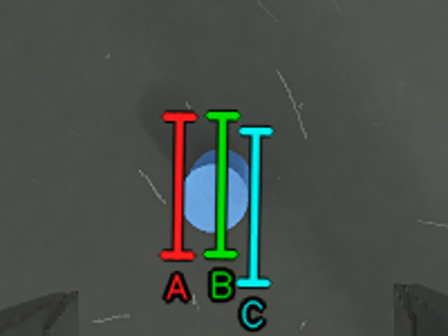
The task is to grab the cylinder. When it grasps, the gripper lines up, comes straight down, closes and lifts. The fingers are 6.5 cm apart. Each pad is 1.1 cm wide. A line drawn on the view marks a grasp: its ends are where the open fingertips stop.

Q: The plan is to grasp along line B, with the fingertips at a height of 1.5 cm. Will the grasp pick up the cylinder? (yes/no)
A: yes
